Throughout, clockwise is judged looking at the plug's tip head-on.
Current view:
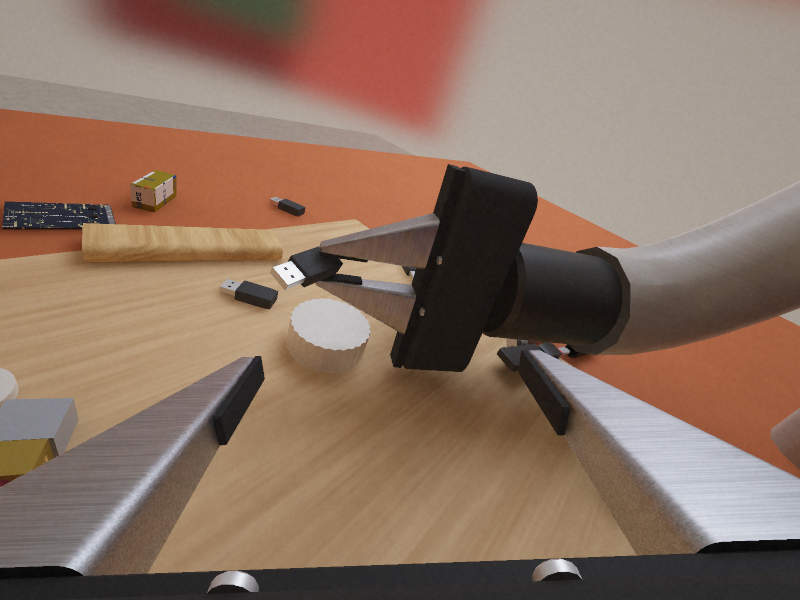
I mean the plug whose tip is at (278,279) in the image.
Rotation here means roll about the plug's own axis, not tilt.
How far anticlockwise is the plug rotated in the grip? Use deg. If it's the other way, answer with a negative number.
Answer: -24
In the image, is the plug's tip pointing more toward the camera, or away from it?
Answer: Toward
